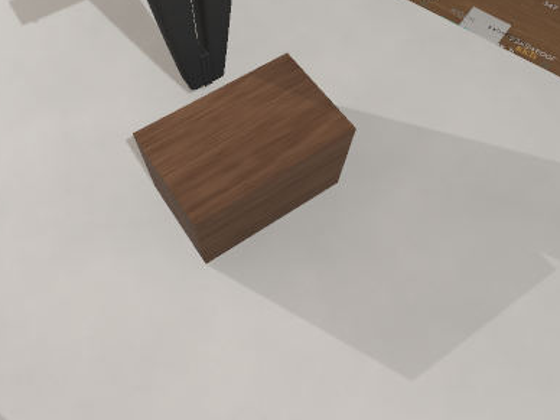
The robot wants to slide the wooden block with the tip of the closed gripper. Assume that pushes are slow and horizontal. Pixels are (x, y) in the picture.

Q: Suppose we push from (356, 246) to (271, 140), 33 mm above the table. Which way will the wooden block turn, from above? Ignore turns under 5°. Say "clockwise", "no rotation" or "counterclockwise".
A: counterclockwise
